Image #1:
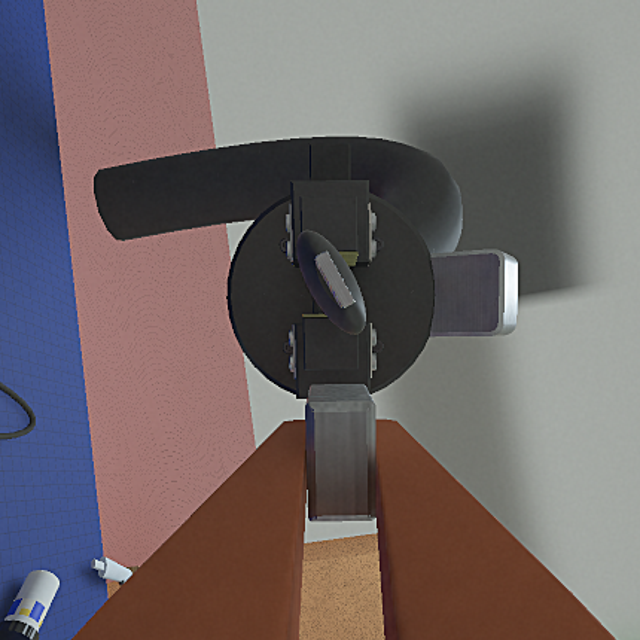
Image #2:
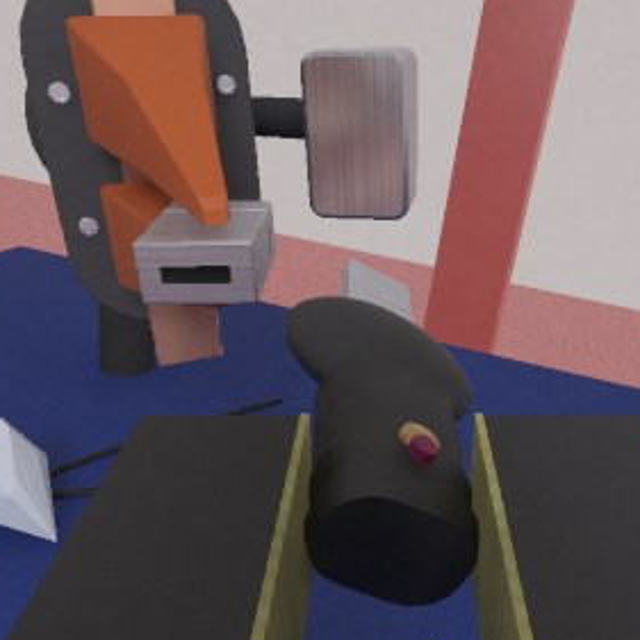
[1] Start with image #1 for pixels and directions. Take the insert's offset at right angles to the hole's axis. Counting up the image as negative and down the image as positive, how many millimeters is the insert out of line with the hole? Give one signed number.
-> -27.3 mm
